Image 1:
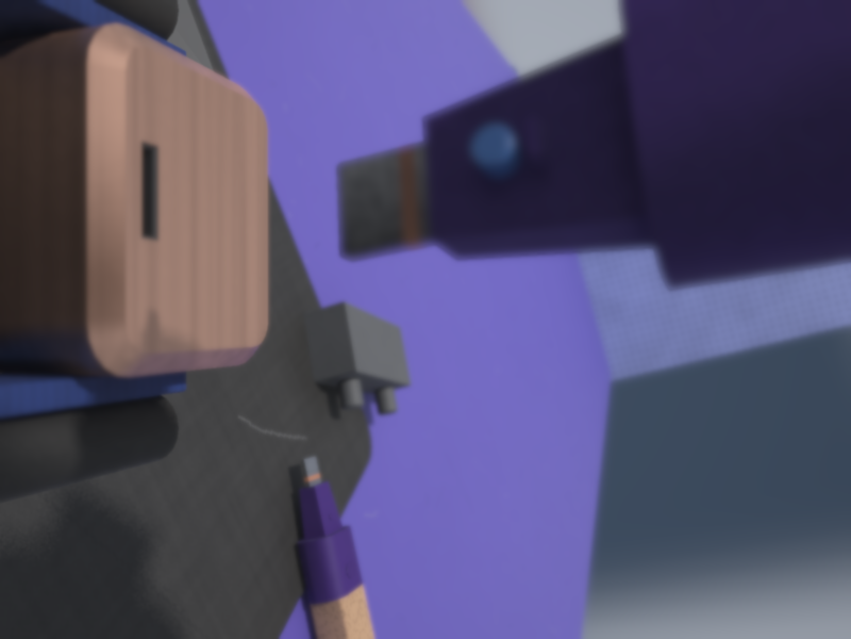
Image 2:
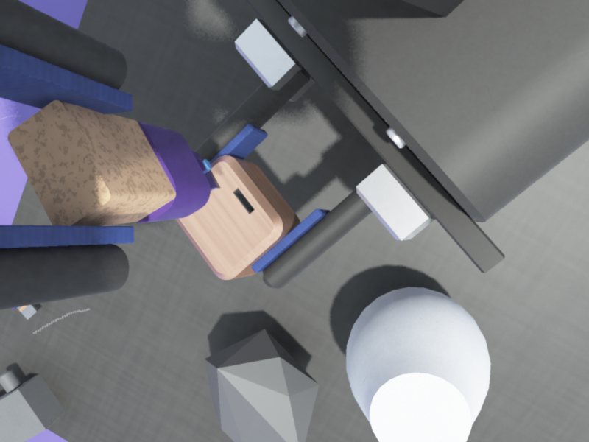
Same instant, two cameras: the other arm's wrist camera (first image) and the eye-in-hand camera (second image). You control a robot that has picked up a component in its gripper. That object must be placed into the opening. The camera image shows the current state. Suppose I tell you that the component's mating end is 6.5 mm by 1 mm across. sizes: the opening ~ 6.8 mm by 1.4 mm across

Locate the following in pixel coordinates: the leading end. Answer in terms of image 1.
(342, 212)

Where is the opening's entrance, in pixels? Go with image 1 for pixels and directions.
(150, 191)

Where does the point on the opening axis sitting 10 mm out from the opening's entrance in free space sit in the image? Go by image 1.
(263, 183)

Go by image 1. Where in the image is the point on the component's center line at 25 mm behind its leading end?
(759, 117)

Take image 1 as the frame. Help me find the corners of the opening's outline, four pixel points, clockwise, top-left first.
(144, 145), (156, 149), (156, 237), (144, 235)

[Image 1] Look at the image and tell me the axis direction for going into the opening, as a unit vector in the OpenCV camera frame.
[-0.94, 0.00, 0.33]

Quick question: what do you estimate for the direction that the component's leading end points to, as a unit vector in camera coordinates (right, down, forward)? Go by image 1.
[-0.91, 0.15, 0.38]

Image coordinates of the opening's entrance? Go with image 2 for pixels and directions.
(243, 200)

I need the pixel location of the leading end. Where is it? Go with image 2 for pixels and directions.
(211, 176)

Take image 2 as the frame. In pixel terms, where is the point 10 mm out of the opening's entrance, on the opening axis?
(225, 198)

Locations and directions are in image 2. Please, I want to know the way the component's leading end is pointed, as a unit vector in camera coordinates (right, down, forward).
[0.20, -0.06, 0.98]

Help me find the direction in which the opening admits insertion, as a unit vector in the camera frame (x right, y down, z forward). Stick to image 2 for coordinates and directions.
[0.34, 0.02, 0.94]

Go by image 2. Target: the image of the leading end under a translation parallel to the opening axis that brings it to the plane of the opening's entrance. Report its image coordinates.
(246, 183)

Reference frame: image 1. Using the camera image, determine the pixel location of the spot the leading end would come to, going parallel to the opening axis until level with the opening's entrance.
(118, 224)

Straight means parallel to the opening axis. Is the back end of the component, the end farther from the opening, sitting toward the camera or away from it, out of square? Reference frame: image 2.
Toward the camera

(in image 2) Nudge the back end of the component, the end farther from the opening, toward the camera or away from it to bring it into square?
Away from it

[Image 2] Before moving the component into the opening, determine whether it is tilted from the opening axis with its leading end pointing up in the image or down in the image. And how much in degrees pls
up, 3 deg

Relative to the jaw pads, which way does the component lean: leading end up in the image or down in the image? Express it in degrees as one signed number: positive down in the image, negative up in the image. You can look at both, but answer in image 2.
-5

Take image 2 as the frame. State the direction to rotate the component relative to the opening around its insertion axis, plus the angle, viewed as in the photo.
counterclockwise, 11°

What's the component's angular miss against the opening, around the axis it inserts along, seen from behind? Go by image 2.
11 degrees clockwise

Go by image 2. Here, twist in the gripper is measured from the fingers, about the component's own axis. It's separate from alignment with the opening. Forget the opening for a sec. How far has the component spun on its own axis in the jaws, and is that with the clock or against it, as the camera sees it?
28 degrees against the clock

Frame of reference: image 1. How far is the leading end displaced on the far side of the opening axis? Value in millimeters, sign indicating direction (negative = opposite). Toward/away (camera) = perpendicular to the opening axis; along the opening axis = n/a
-4

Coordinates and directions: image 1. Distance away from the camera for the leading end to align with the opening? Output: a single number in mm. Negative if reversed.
4
